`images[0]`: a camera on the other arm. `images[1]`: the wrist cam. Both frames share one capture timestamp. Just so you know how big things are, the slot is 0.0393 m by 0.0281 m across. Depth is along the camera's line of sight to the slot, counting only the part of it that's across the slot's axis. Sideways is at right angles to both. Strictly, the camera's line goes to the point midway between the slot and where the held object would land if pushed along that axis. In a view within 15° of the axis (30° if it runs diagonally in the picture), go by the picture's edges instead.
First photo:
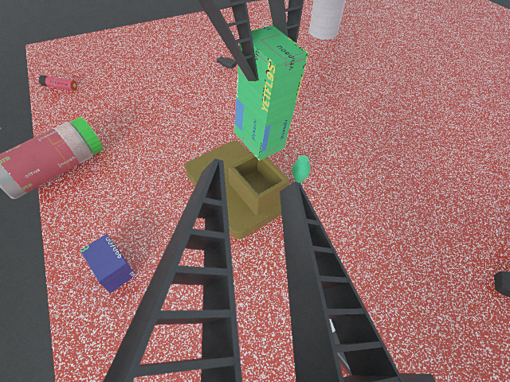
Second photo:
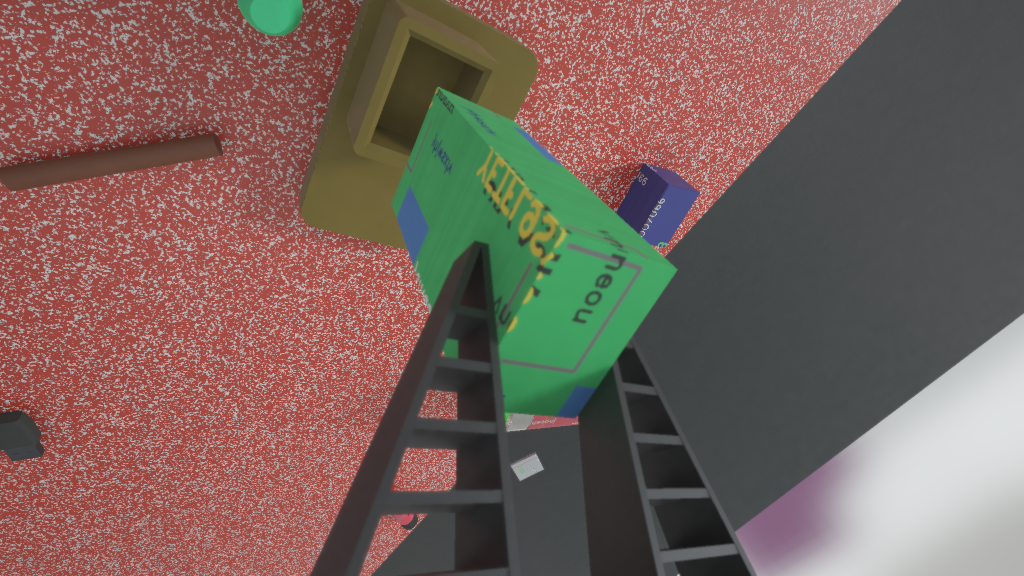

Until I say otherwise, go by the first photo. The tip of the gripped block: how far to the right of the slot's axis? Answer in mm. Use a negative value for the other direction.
-1
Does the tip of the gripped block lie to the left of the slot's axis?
yes
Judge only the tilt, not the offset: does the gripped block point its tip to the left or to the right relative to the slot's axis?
left
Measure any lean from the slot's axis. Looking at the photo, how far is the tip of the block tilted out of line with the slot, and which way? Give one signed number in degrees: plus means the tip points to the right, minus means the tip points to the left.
-4.2°
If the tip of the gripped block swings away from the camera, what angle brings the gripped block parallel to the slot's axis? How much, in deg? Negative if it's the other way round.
-2.1
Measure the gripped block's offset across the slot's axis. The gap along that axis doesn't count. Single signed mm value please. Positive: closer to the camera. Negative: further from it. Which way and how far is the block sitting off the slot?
-1
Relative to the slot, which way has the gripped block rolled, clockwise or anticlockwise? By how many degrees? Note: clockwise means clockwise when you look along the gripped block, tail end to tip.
0.0 degrees
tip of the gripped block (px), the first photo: (258, 140)
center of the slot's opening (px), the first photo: (258, 172)
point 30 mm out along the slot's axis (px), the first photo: (259, 150)
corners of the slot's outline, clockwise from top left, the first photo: (234, 166), (258, 154), (282, 179), (258, 192)
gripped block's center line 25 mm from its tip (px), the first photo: (262, 117)
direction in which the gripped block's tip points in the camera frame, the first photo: [-0.08, 0.57, 0.81]
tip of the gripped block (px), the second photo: (453, 162)
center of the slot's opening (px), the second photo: (427, 109)
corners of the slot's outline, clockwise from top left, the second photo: (411, 37), (485, 73), (441, 169), (370, 144)
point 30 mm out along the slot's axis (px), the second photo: (447, 144)
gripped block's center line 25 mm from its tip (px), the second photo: (475, 197)
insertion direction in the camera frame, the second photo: [-0.34, -0.62, 0.71]
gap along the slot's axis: 40 mm
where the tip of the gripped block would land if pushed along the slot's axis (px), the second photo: (426, 113)
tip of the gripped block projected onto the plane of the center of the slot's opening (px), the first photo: (257, 171)
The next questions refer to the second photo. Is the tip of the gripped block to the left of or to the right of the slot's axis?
left
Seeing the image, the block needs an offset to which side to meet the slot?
The right
